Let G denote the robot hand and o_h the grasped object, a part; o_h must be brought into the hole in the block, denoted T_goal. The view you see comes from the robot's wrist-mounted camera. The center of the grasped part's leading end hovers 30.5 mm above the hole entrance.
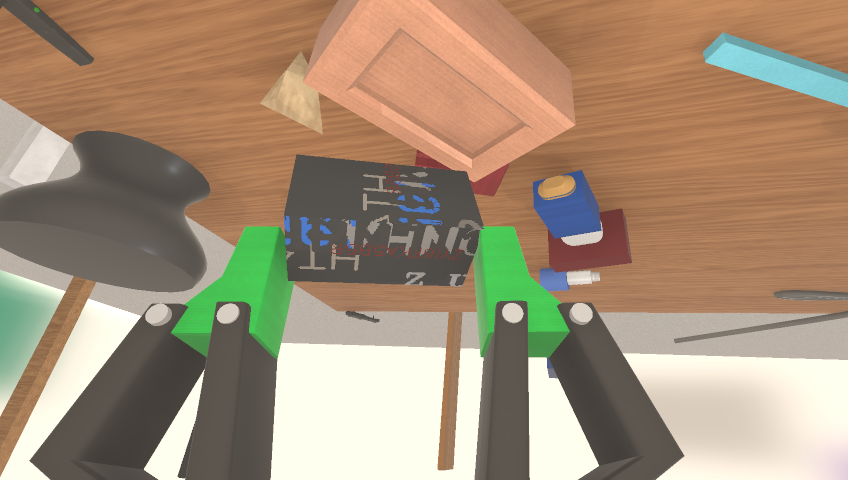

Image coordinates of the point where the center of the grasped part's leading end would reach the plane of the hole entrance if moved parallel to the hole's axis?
[394, 119]
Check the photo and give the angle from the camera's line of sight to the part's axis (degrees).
39 degrees
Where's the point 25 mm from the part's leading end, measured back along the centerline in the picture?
[384, 254]
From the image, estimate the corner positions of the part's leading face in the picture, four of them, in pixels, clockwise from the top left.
[296, 154], [466, 171], [449, 227], [298, 218]
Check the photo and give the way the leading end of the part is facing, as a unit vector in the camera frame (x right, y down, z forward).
[-0.12, -0.70, 0.70]
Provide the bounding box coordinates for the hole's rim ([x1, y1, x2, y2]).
[353, 36, 526, 163]
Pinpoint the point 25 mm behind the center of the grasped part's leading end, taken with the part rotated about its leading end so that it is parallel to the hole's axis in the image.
[367, 270]
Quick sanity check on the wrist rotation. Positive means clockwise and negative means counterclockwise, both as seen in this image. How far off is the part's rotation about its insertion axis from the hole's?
-27°
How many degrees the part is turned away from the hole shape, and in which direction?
27° counterclockwise
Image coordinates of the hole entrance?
[442, 111]
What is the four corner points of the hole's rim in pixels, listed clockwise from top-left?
[401, 36], [526, 130], [472, 163], [353, 91]
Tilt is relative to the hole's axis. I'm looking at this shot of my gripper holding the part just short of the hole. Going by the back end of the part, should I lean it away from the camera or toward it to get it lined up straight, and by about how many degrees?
Away from the camera, 20°
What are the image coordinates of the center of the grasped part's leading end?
[381, 195]
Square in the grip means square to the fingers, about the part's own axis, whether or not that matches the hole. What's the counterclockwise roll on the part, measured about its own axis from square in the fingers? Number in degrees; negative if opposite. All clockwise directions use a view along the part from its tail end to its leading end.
-11
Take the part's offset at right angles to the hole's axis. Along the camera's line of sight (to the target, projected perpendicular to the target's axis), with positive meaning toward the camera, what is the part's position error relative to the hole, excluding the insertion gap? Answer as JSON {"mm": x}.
{"mm": -7}
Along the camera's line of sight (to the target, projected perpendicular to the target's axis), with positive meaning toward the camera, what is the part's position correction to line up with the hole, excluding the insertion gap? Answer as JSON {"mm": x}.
{"mm": 7}
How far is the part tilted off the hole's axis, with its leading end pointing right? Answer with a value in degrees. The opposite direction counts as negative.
-9
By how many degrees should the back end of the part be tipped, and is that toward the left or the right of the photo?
9°, toward the left.
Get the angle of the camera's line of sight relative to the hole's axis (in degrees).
46 degrees
